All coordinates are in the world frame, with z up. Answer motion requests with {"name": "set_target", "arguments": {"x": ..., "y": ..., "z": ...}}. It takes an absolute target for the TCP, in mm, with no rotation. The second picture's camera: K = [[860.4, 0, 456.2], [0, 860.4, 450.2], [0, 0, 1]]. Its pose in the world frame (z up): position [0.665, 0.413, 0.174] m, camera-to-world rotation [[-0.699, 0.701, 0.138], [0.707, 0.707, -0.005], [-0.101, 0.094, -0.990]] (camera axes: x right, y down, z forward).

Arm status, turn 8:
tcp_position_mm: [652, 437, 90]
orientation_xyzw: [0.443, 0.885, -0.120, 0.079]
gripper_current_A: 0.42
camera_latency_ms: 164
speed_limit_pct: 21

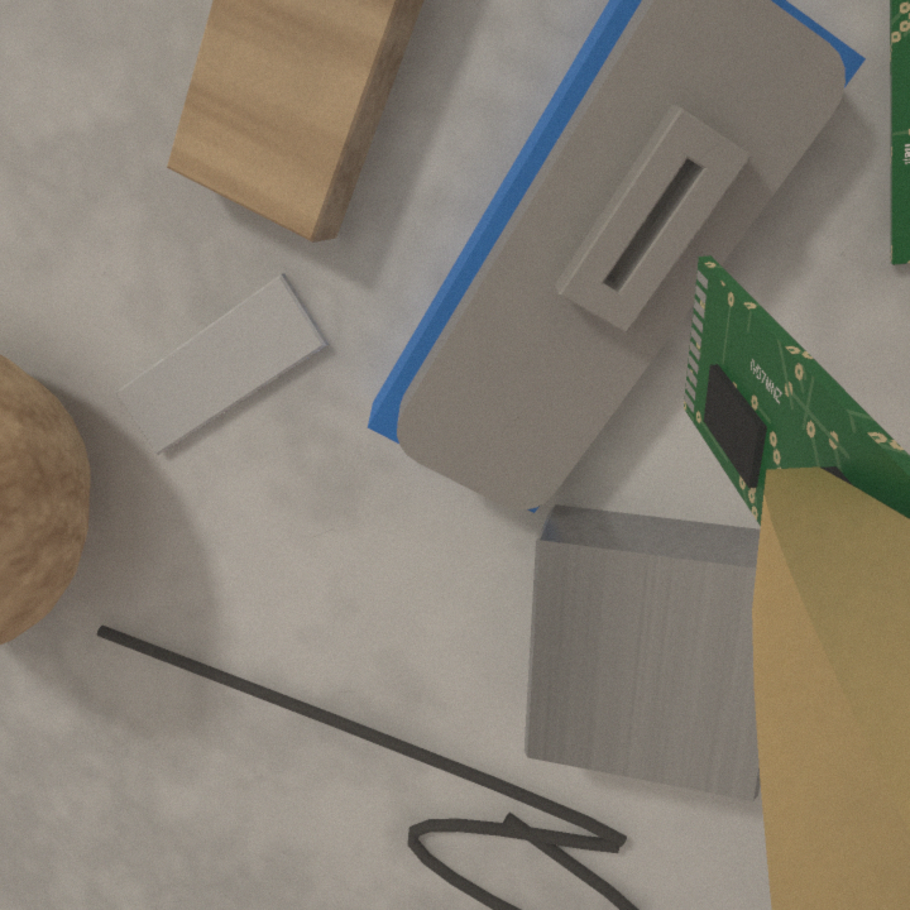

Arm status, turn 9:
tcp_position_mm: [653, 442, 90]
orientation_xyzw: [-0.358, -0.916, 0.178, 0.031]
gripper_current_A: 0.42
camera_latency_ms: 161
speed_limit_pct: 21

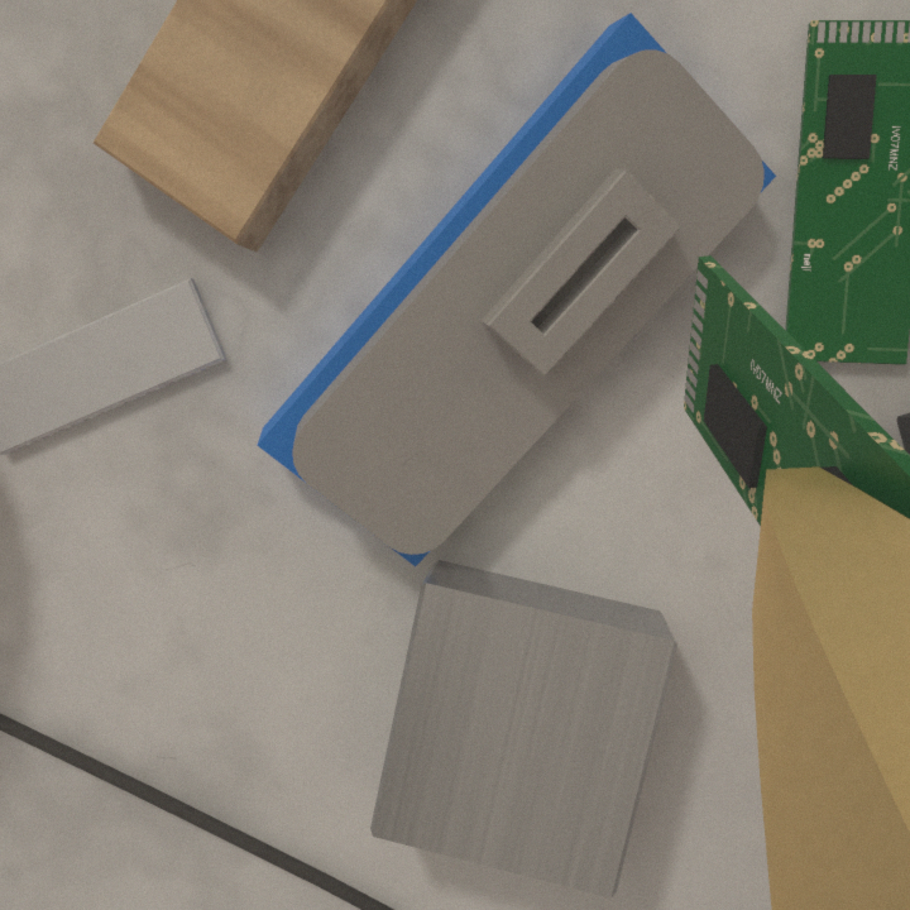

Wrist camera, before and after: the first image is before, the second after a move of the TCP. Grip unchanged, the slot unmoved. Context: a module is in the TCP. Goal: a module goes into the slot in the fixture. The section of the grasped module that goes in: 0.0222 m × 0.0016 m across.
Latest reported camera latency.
161 ms
